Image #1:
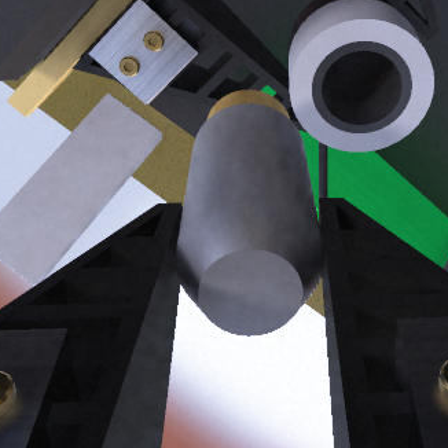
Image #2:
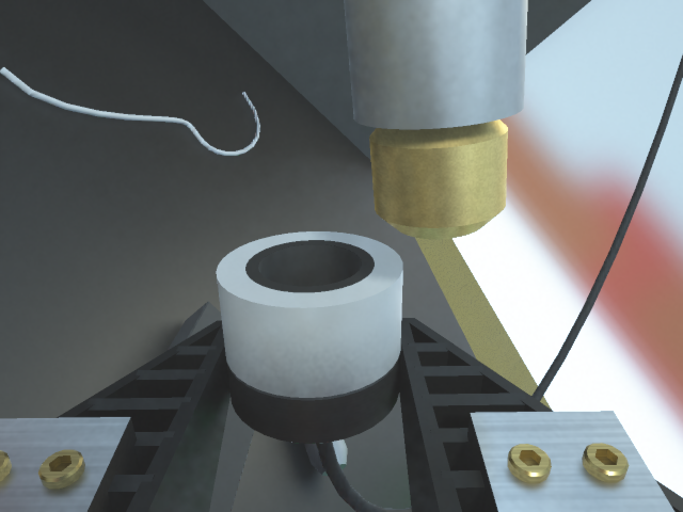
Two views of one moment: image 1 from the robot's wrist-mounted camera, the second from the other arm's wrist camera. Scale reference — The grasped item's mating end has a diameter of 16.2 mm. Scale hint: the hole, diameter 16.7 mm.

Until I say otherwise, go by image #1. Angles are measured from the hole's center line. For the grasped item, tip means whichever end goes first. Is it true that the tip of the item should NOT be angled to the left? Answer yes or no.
yes
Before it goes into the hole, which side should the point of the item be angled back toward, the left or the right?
It should be angled back toward the right.
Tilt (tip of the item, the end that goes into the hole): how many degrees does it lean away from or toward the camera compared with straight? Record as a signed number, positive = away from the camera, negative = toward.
3.9°
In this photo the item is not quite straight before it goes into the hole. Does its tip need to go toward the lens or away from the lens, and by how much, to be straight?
Toward the lens, 3.9°
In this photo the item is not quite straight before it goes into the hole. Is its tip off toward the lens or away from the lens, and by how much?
Away from the lens, 3.9°
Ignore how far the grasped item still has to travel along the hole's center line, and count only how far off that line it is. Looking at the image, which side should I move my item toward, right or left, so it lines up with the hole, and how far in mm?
Right, 23.0 mm
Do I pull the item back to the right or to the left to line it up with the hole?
right
